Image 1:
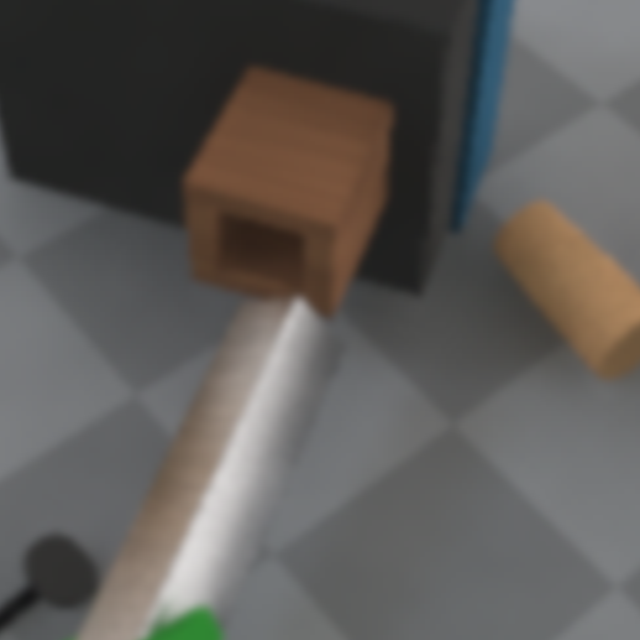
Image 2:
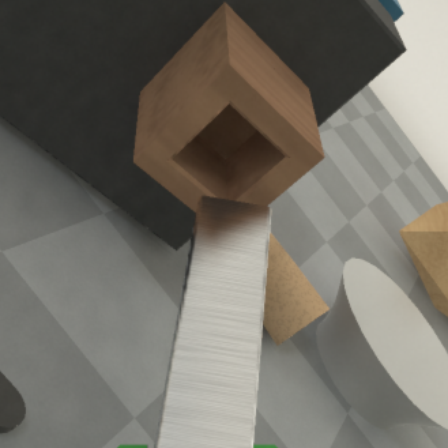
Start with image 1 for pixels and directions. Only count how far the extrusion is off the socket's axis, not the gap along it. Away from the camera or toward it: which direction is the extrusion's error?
Away from the camera.

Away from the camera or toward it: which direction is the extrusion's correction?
Toward the camera.

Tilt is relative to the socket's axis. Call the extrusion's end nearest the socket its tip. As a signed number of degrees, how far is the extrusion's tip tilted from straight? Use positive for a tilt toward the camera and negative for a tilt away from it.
+8°

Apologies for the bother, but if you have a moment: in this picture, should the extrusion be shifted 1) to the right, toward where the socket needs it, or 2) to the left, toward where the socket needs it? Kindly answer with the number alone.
2
